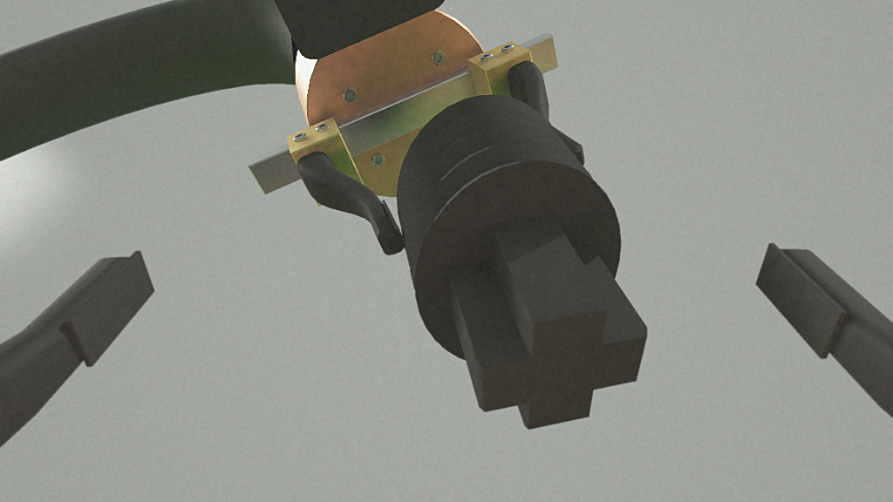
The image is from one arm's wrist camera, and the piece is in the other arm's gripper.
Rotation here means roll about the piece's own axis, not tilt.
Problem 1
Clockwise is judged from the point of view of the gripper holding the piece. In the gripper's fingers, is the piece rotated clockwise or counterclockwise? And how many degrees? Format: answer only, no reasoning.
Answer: 13° counterclockwise
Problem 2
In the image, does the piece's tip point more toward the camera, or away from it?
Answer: Toward
